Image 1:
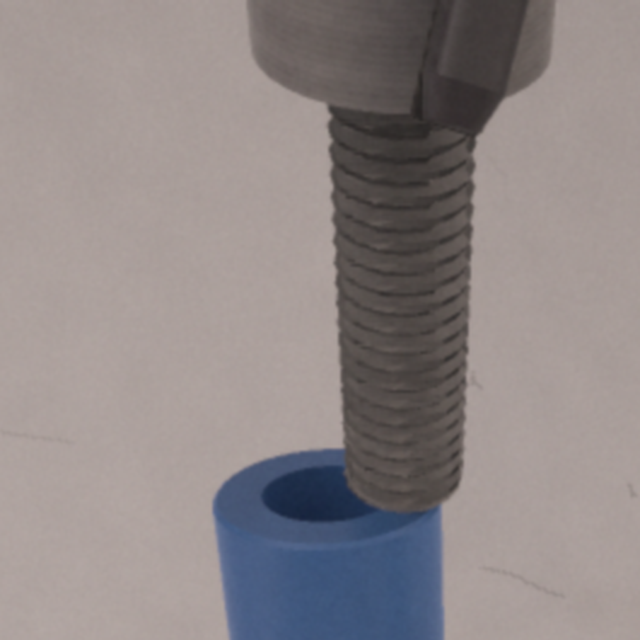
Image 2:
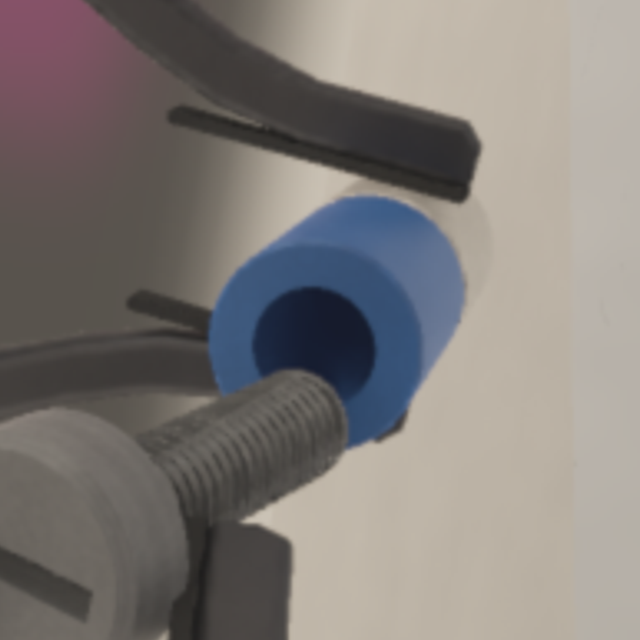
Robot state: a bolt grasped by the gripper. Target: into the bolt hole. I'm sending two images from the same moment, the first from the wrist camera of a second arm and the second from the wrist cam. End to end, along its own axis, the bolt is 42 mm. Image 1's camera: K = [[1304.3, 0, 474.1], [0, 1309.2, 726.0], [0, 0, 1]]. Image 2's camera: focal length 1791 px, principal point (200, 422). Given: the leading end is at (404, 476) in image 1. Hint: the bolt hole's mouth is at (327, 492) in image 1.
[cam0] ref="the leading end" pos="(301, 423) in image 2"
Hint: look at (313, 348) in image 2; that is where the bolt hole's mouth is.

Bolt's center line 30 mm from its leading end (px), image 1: (402, 115)
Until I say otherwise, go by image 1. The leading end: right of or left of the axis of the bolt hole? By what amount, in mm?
Right, 6.5 mm
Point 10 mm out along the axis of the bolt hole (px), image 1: (319, 376)
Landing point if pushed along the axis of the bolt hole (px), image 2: (304, 419)
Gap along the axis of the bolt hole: 1.3 mm
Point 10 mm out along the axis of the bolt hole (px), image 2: (287, 377)
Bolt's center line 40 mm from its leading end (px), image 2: (30, 560)
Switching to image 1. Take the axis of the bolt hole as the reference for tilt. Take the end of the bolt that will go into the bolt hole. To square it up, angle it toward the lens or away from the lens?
Toward the lens
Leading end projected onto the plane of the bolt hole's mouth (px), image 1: (404, 491)
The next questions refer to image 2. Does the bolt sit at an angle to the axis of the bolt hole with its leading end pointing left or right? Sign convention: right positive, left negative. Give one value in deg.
15
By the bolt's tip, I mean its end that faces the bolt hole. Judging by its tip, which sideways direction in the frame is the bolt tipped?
Right
